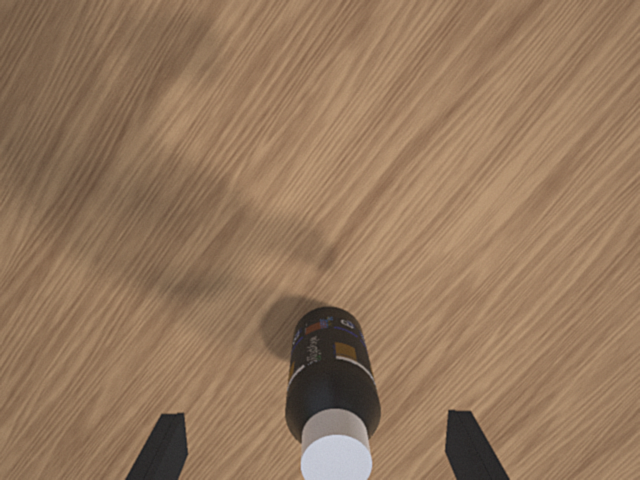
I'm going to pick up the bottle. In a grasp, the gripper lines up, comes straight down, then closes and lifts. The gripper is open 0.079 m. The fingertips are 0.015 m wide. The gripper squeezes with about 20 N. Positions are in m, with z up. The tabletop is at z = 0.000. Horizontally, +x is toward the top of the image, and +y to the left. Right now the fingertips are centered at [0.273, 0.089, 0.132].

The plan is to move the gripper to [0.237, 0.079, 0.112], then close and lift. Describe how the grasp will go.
The fingers miss it, and close on air.

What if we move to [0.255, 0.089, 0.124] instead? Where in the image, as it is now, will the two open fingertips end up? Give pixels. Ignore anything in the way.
[198, 463] and [434, 460]
